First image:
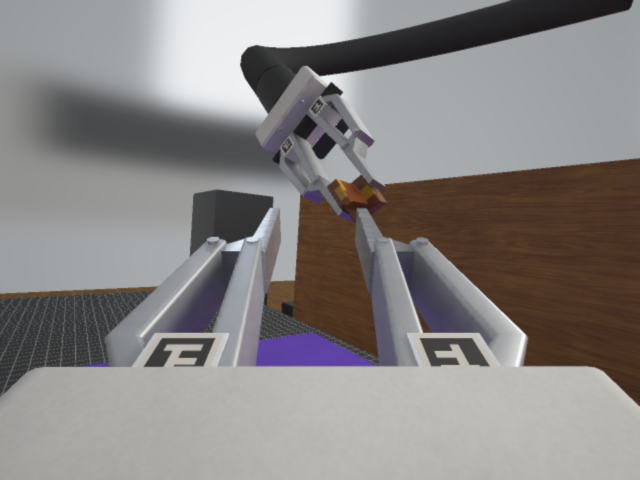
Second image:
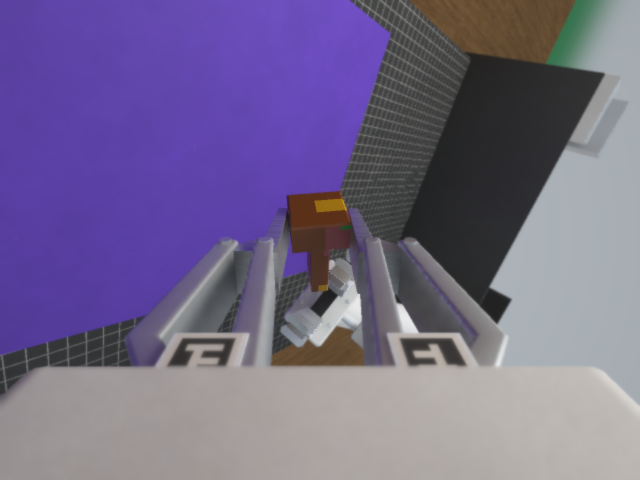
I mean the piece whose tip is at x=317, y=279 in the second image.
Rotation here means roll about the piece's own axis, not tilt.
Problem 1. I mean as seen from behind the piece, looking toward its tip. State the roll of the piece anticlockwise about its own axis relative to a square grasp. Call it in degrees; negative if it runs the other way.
8
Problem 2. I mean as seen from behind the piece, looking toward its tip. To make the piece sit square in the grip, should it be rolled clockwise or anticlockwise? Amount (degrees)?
Clockwise, 8 deg
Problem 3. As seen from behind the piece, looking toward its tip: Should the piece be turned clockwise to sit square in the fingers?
Yes
